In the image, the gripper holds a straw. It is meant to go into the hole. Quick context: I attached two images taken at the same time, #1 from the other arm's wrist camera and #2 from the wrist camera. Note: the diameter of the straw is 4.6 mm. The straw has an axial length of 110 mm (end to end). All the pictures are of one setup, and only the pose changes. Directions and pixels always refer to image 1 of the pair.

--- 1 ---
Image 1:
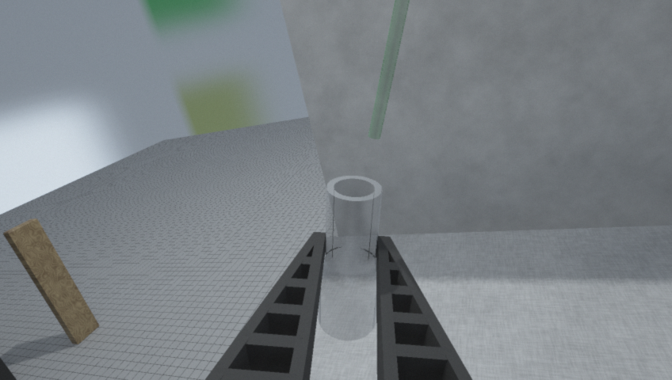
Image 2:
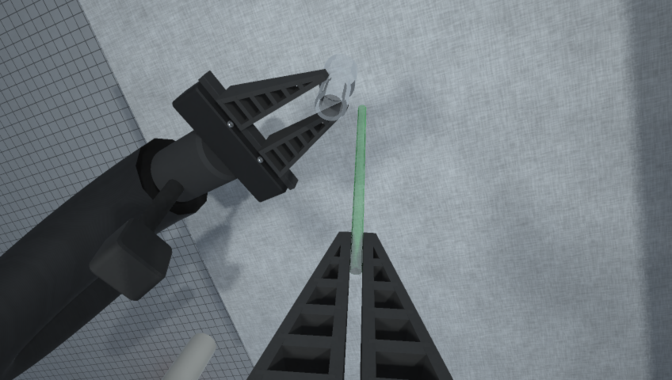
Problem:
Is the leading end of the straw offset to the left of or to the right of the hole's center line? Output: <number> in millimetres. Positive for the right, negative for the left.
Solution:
+6

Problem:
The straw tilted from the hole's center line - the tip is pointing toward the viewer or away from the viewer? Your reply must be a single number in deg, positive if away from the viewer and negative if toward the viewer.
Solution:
+2

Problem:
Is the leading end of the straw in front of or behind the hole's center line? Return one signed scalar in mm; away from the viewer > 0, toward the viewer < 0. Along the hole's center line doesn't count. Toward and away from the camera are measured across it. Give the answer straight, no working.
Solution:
+19

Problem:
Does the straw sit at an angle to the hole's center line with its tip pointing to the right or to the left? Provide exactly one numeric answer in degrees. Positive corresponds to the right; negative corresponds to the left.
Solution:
-7

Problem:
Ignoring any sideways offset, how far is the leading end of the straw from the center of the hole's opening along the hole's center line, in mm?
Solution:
12 mm

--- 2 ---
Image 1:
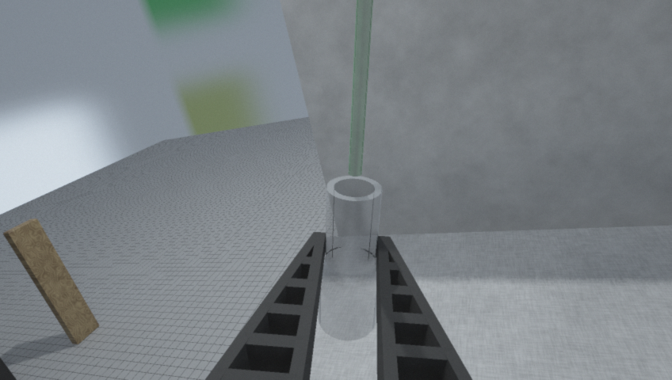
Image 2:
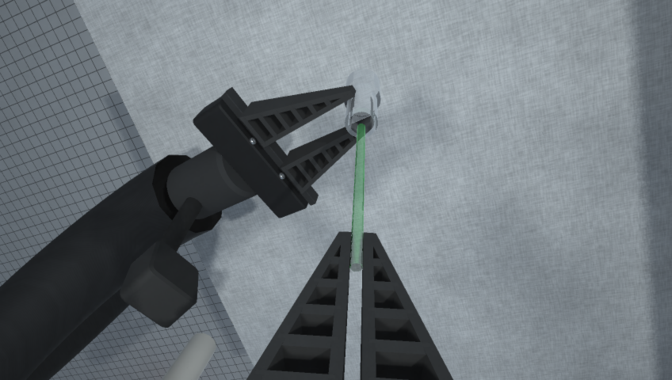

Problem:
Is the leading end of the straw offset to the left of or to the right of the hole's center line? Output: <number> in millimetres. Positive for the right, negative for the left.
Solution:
0

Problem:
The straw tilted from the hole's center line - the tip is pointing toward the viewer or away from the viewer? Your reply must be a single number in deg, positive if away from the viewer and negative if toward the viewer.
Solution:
0

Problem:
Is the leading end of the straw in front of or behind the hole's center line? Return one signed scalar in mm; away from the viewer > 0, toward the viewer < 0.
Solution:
0

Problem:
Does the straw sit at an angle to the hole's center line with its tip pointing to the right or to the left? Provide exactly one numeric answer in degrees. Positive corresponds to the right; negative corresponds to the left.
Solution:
0

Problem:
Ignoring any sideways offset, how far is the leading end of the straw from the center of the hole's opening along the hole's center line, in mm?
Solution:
5 mm

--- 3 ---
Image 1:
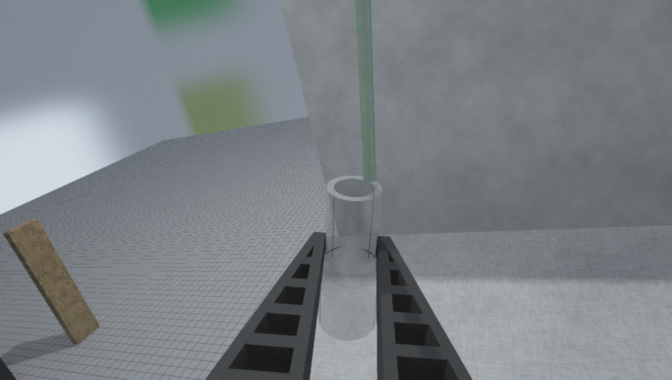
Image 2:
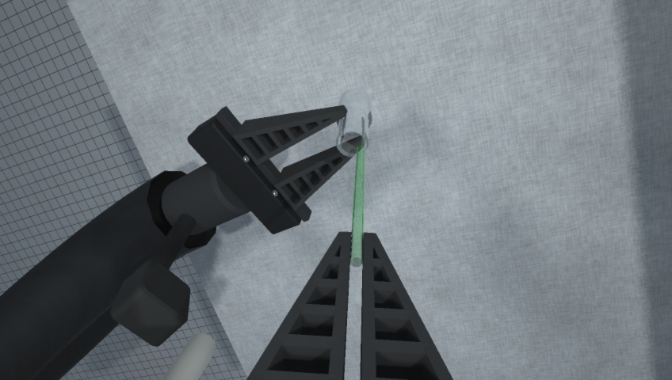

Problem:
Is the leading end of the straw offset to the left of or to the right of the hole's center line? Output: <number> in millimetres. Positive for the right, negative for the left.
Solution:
+5

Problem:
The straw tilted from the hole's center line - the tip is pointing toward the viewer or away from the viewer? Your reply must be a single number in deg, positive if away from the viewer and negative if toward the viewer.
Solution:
-4

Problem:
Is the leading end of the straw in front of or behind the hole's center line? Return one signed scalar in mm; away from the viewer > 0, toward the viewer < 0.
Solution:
+3

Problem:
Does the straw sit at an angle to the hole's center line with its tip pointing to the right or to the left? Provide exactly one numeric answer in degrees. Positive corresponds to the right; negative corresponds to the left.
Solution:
+6

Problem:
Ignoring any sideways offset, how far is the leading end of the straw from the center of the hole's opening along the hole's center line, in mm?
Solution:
2 mm

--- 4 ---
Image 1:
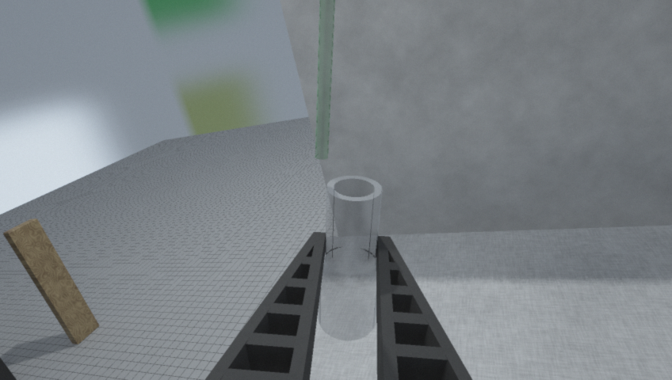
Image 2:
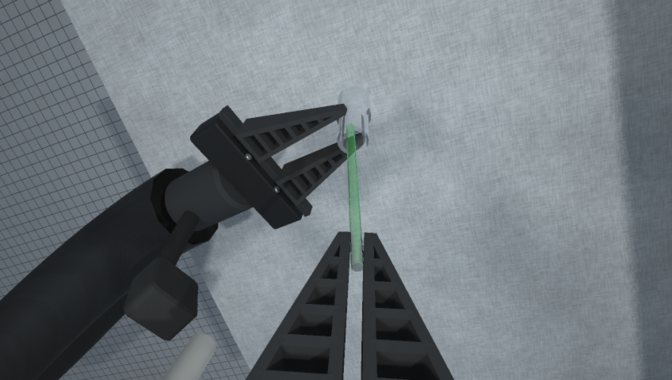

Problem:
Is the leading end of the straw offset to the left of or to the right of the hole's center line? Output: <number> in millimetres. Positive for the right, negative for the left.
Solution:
-12

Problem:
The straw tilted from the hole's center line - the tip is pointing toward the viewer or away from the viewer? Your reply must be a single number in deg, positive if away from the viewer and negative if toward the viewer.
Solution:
-2

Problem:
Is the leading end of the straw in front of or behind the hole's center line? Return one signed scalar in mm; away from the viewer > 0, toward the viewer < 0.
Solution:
+6

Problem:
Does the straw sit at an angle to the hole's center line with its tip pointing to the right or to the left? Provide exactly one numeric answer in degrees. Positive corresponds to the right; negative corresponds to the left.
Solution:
-1

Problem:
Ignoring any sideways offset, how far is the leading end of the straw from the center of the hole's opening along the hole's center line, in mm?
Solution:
8 mm
